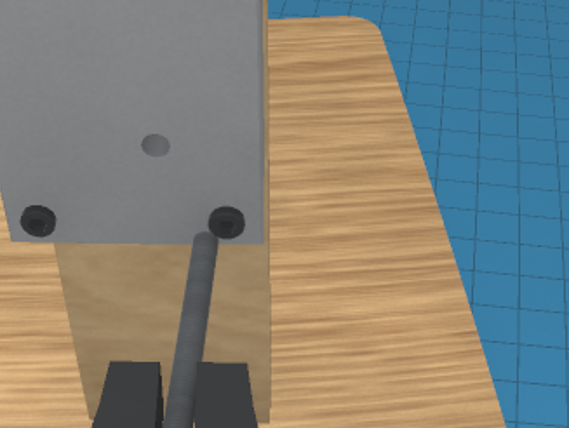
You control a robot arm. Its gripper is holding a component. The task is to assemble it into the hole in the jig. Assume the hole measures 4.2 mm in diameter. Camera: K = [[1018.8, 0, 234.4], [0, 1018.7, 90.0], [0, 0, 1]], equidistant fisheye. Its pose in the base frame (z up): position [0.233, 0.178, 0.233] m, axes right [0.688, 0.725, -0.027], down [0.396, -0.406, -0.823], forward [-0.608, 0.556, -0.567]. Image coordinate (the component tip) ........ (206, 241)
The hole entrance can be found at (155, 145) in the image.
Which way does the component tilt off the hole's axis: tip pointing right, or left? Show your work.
Tip at (206, 241)
30 mm back along its center line: (183, 392)
If it were straight, that would be at (194, 392)
The difference has a component of 11.3 px left
At about 7.48 px/mm, that's 11.3 / 7.48 = 1.5 mm
Its tail end leans asin(1.5 / 30) = 3° that way, so its tip points right
So: right
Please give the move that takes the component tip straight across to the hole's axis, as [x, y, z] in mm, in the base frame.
[-4.6, -4.6, 18.6]
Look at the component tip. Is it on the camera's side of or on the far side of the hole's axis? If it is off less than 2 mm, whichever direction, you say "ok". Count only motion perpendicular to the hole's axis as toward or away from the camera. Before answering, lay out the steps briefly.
Tip at (206, 241), hole at (155, 145)
Gap along the axis ≈ 0.3 mm
Pushed straight in, it lands at (206, 240)
Its miss has a component of 88.3 px away from the camera
Scale that way ≈ 5.05 px/mm
Offset = 88.3 / 5.05 = 17.5 mm
So: far side
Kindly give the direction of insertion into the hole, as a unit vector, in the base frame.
[-0.70, 0.71, 0.00]
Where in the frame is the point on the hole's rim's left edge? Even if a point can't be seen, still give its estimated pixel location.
(141, 143)
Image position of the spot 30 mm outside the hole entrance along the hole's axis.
(133, 295)
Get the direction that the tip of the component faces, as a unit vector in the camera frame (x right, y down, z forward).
[0.08, -0.57, 0.82]
